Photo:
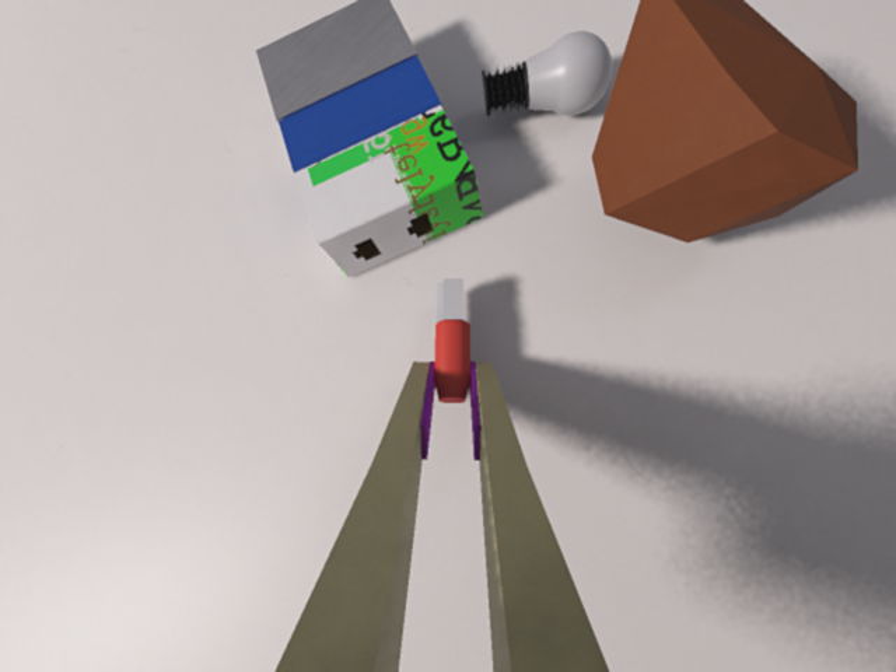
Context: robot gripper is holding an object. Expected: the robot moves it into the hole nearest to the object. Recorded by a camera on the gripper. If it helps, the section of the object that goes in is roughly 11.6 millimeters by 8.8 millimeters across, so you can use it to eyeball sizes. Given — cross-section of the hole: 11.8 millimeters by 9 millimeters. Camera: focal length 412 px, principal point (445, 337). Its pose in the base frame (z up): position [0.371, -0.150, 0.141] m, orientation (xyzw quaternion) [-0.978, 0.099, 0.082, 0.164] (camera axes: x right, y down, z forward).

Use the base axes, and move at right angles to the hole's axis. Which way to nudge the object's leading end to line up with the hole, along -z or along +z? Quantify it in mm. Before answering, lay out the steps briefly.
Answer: Move right ≈ -2.0 mm, along [0.98, 0.19, 0.00]
Move farther from the camera ≈ -0.8 mm, along [0.00, 0.00, -1.00]
z: -2.0 × 0.0 + -0.8 × -1.0 = 0.8 mm
So: +z, 0.8 mm
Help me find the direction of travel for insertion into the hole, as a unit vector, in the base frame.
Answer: [-0.19, 0.98, 0.00]
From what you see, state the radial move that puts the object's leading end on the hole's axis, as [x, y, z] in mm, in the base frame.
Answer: [-1.9, -0.4, 0.8]
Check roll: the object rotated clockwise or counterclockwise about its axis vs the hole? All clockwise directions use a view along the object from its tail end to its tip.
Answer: Clockwise
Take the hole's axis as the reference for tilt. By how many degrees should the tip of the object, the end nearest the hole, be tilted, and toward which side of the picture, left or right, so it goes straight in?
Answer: 22° to the left
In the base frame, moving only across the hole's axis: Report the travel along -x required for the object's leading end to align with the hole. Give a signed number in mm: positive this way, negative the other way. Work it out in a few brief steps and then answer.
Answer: Move right ≈ -2.0 mm, along [0.98, 0.19, 0.00]
Move farther from the camera ≈ -0.8 mm, along [0.00, 0.00, -1.00]
x: -2.0 × 0.98 + -0.8 × 0.0 = -2.0 mm
So: 2.0
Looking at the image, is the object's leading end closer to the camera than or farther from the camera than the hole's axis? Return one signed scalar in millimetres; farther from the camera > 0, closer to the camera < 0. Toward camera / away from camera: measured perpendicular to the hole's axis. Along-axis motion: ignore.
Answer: 0.8
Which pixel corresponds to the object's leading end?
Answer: (453, 285)
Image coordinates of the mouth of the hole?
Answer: (422, 225)
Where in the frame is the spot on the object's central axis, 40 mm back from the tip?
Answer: (452, 400)
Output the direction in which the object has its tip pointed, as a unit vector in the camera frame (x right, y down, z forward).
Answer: [0.02, -0.95, 0.31]
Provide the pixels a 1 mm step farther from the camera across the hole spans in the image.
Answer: 1.6
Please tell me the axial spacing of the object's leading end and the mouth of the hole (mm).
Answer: 27.3 mm
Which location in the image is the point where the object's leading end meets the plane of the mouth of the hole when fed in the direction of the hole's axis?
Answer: (427, 224)
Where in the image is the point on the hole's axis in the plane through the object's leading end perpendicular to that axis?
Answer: (447, 286)
